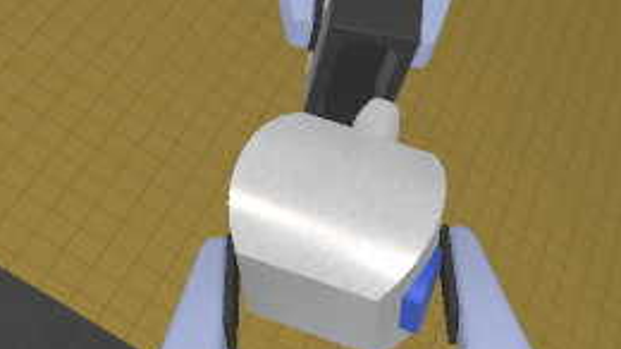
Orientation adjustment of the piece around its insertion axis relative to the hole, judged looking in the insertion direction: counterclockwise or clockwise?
clockwise
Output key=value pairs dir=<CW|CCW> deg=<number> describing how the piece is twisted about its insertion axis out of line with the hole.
dir=CCW deg=11
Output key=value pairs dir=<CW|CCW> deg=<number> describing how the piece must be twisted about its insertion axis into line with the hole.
dir=CW deg=11
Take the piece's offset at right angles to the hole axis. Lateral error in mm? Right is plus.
4.6 mm
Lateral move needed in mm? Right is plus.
-4.6 mm
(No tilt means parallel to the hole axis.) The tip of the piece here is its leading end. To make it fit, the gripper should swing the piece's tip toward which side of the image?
Left
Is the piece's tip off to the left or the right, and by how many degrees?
The right, 16°
